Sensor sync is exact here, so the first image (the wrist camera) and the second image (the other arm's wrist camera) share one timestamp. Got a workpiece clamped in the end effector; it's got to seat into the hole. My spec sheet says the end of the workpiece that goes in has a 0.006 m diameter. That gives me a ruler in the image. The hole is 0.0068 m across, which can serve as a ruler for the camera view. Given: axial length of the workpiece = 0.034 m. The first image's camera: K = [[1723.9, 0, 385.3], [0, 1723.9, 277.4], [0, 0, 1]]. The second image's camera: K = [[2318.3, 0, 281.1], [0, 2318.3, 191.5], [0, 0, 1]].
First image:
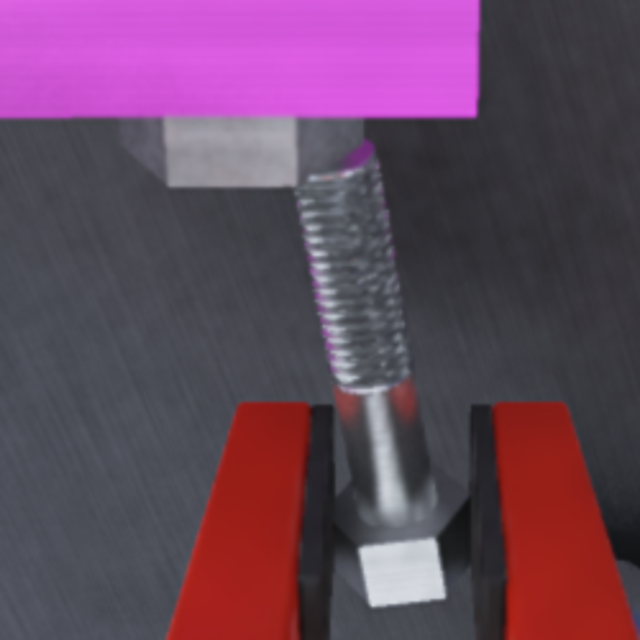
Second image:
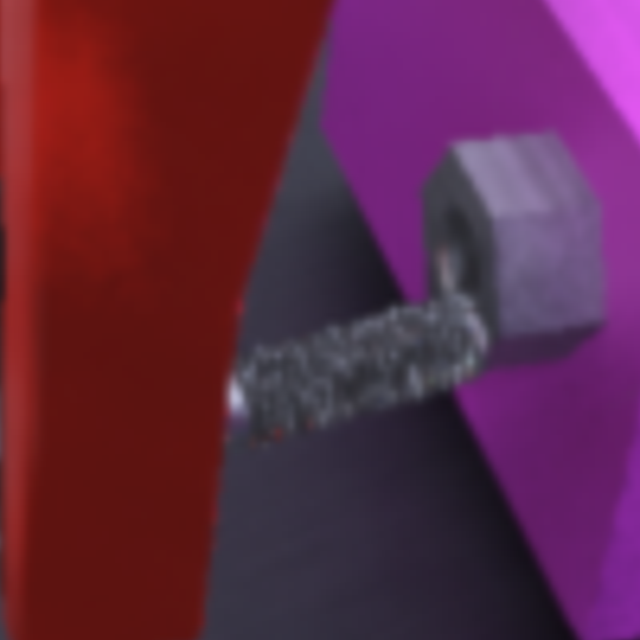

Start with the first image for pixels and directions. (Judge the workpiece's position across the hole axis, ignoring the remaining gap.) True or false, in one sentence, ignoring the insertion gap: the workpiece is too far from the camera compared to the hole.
True, it is too far from the camera.

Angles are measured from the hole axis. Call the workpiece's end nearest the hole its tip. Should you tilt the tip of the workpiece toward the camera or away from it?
away

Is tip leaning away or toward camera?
toward

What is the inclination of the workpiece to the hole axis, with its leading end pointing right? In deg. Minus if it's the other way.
-9
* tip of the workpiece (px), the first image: (332, 154)
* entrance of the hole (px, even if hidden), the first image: (242, 144)
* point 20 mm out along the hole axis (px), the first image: (254, 416)
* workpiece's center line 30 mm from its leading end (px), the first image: (400, 522)
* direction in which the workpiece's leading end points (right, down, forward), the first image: [-0.15, -0.86, -0.49]
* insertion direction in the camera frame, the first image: [-0.01, -0.90, -0.44]
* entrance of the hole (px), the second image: (458, 259)
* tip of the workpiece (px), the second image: (466, 335)
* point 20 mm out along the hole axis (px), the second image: (164, 299)
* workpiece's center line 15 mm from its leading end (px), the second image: (254, 400)
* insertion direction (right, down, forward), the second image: [0.96, -0.12, 0.27]
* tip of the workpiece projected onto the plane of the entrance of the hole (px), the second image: (485, 332)
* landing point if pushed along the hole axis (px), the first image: (331, 135)

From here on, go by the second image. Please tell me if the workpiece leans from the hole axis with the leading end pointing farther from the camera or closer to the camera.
farther

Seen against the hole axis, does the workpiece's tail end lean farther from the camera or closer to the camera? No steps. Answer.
closer
